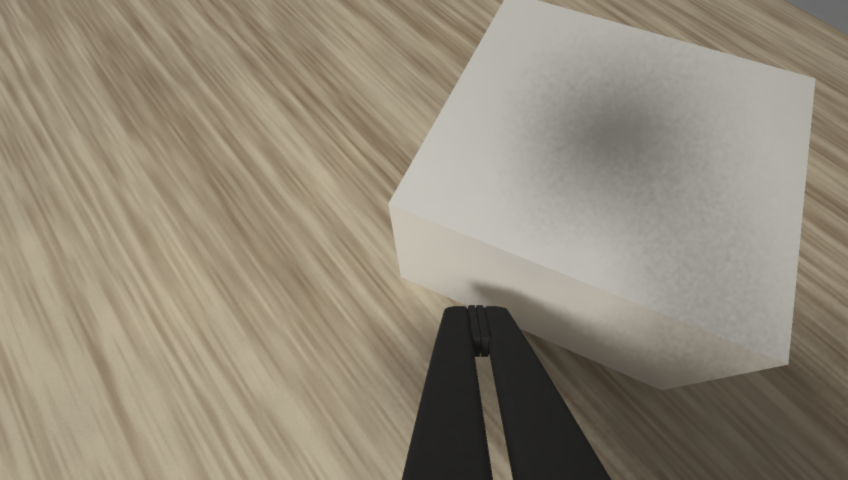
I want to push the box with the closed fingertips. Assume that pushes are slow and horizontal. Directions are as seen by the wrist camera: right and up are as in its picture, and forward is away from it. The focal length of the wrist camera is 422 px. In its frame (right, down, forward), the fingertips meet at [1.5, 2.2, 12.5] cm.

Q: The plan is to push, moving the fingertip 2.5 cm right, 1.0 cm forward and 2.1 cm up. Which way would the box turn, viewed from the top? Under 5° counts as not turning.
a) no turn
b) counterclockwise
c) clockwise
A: a

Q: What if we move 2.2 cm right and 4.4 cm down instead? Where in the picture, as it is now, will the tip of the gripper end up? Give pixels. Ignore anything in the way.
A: [548, 463]

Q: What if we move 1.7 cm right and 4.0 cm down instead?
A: [531, 447]

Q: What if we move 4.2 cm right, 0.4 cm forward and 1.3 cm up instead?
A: [610, 270]
